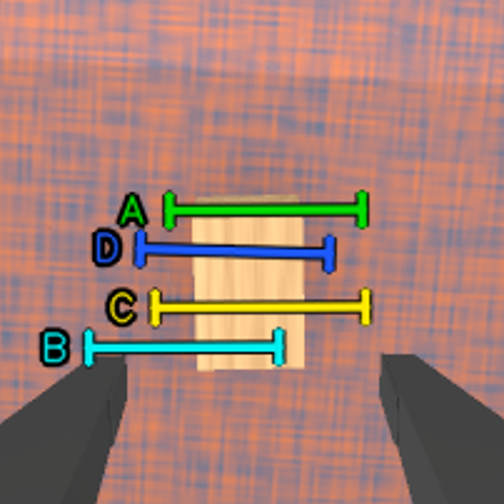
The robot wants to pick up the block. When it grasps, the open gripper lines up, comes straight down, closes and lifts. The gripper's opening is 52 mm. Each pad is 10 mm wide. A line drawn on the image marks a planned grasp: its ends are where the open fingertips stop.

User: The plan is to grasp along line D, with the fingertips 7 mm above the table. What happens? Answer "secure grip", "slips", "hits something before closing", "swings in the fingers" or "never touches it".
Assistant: secure grip
